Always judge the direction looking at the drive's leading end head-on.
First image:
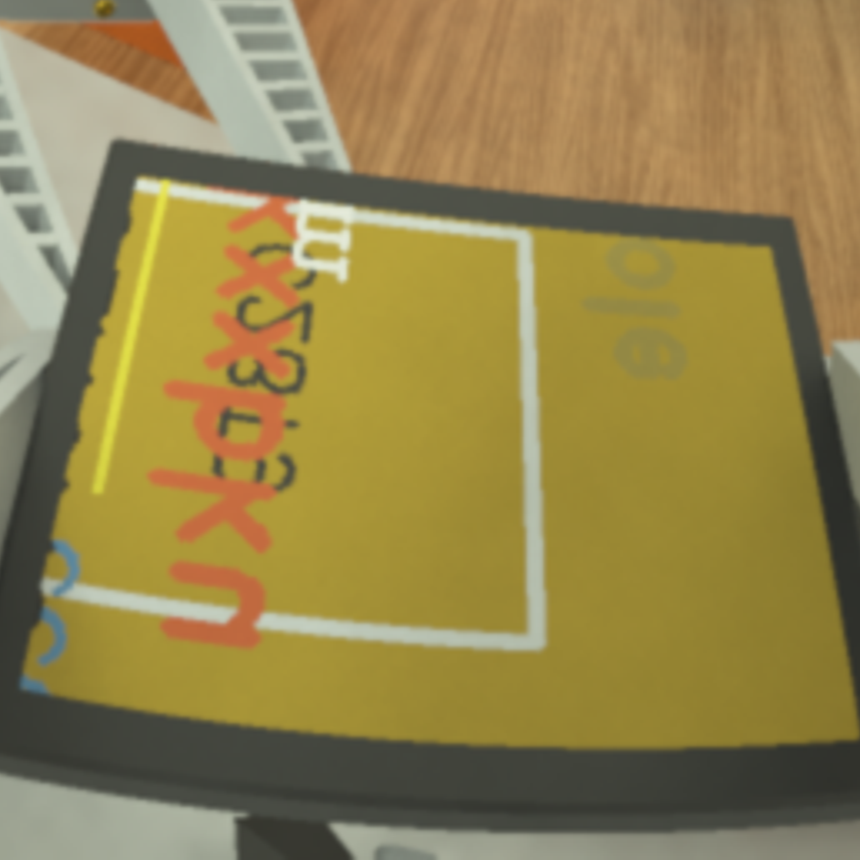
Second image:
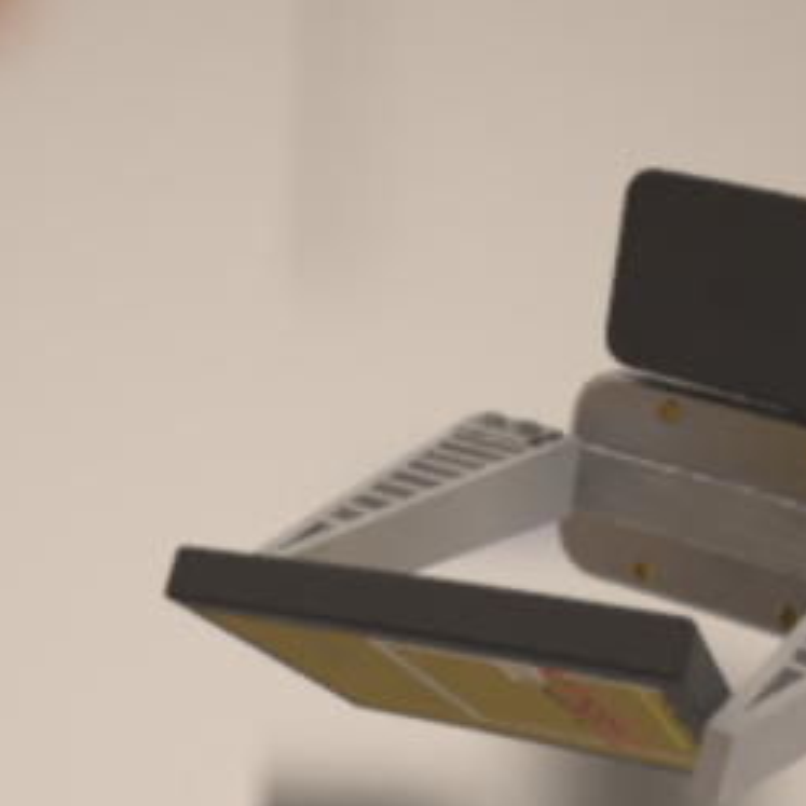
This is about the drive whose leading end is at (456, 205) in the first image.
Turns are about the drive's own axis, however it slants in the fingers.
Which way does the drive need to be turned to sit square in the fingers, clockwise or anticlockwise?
clockwise

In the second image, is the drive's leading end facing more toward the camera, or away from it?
toward

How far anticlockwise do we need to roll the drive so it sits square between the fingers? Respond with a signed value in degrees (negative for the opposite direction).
-8
